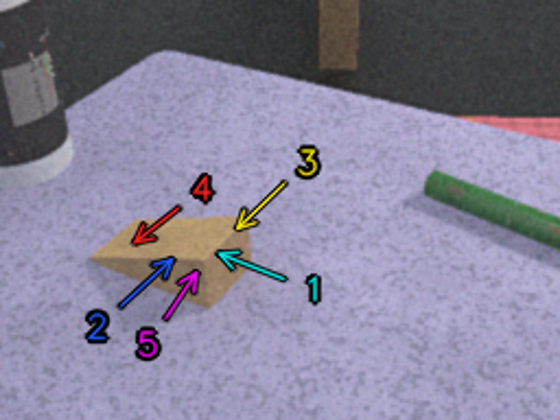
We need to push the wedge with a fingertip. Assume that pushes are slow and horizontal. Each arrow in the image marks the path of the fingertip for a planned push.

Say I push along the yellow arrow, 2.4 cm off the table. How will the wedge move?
It slides, and turns clockwise by about 10° (seen from above).
